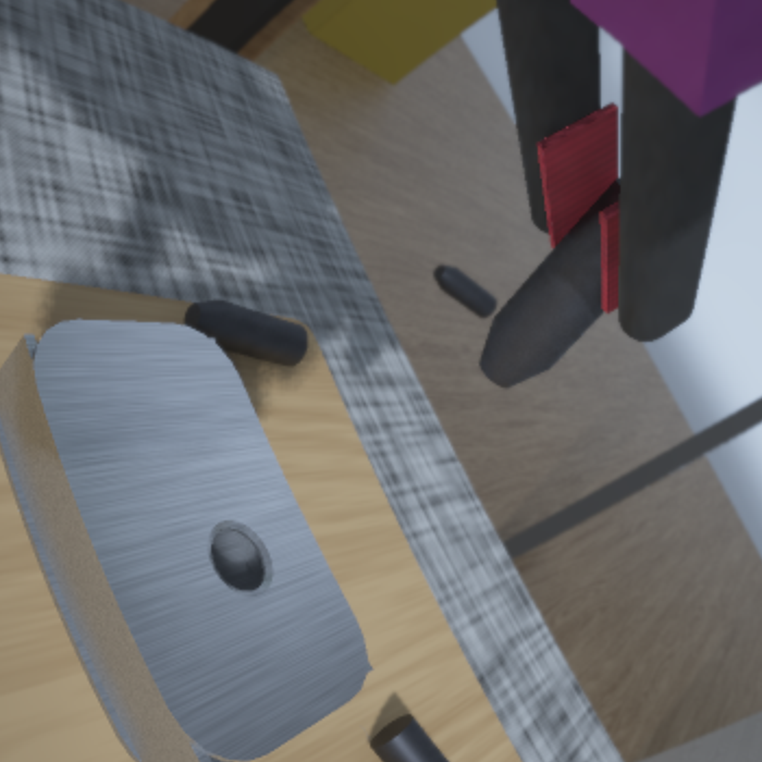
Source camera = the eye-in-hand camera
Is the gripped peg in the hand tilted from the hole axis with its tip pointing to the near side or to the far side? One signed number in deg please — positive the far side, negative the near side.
6
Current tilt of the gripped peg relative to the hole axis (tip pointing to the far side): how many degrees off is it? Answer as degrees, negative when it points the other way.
6
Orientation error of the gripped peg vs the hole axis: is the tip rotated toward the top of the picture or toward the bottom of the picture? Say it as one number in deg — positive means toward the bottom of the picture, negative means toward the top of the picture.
14
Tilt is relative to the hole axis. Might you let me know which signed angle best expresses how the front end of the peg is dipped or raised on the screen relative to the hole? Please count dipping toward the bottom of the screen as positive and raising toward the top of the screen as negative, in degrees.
+14°
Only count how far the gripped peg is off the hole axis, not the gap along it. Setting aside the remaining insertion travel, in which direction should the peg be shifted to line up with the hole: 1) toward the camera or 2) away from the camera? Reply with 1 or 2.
1
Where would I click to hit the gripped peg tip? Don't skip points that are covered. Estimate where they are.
(495, 372)
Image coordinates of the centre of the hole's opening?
(241, 558)
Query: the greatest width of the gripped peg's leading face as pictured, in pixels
41
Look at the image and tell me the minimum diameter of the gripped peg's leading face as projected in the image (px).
18
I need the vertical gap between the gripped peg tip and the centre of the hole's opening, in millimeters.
79
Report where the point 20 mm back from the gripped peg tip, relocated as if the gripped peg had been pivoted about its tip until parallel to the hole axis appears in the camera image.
(570, 324)
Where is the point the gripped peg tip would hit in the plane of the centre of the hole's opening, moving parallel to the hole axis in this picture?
(266, 528)
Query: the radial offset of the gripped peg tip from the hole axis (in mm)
15
